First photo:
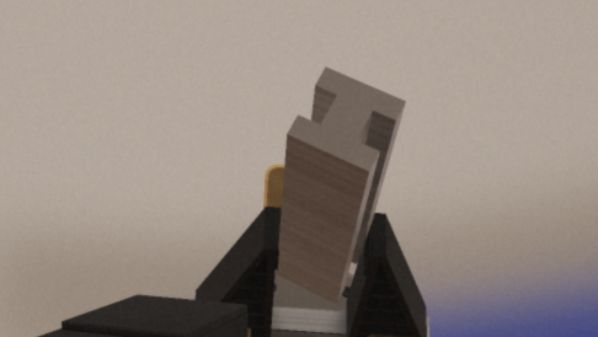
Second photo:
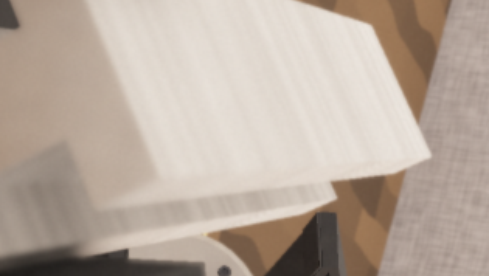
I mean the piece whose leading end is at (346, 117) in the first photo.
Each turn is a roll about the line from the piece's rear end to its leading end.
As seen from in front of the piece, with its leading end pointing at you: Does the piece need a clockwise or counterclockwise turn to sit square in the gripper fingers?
Counterclockwise
